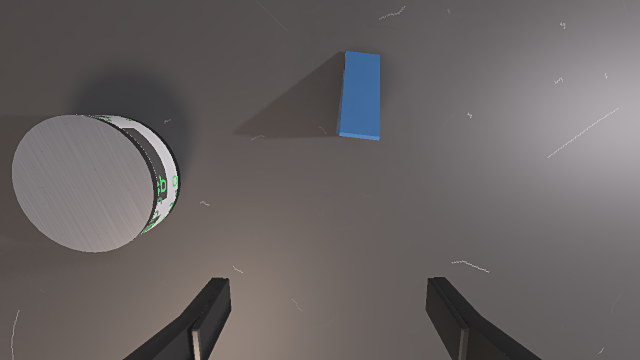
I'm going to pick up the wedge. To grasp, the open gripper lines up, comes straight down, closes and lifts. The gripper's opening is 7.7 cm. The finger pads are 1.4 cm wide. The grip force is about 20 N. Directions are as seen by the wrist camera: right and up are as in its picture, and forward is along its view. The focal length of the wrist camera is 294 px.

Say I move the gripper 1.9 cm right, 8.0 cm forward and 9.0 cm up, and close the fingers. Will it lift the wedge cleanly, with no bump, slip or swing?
Yes.

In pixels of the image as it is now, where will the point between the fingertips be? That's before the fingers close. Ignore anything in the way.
(352, 112)

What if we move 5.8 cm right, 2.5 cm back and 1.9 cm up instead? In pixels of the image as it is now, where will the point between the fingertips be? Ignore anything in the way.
(517, 263)

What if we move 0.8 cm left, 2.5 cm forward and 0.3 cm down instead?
(309, 280)
